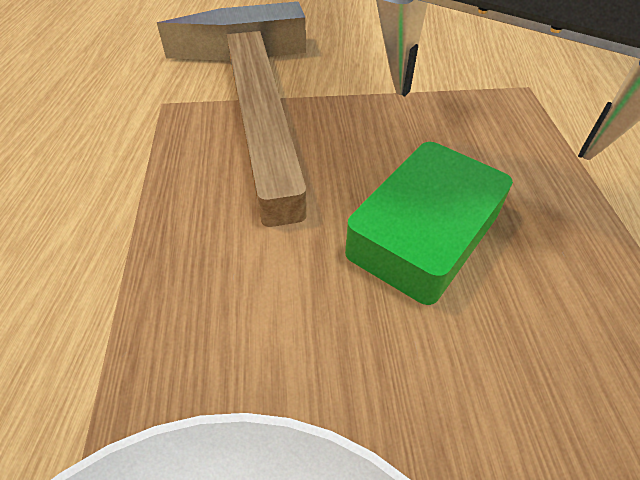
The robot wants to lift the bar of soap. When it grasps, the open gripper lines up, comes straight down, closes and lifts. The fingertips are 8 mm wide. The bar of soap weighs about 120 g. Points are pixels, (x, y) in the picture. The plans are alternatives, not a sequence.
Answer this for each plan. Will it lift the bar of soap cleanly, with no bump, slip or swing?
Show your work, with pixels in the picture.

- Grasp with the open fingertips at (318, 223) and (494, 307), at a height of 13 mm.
Way in: clear.
The fingers overlap it by 14 mm from their tips.
Width at the pads: 58 mm
Once gripped, the pads press on it head-on.
Weight: about 120 g
Center of mass: (429, 216), 39 mm horizontally from the middle of where it's gripped
The pads can hold that.
Answer: Yes

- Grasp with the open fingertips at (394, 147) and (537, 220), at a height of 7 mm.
Way in: clear.
The fingers overlap it by 20 mm from their tips.
Width at the pads: 56 mm
Once gripped, the pads press on it about 20° from head-on.
Weight: about 120 g
Center of mass: (429, 216), 45 mm horizontally from the middle of where it's gripped
The pads can hold that.
Answer: Yes

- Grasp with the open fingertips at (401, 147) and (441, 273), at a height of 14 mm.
Way in: a finger hits the bar of soap at (441, 263).
Answer: No

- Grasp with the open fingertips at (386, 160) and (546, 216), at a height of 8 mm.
Way in: clear.
The fingers overlap it by 19 mm from their tips.
Width at the pads: 58 mm
Once gripped, the pads press on it about 15° from head-on.
Weight: about 120 g
Center of mass: (429, 216), 40 mm horizontally from the middle of where it's gripped
The pads can hold that.
Answer: Yes

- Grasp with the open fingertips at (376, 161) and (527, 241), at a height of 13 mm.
Way in: clear.
The fingers overlap it by 14 mm from their tips.
Width at the pads: 59 mm
Once gripped, the pads press on it head-on.
Weight: about 120 g
Center of mass: (429, 216), 20 mm horizontally from the middle of where it's gripped
The pads can hold that.
Answer: Yes
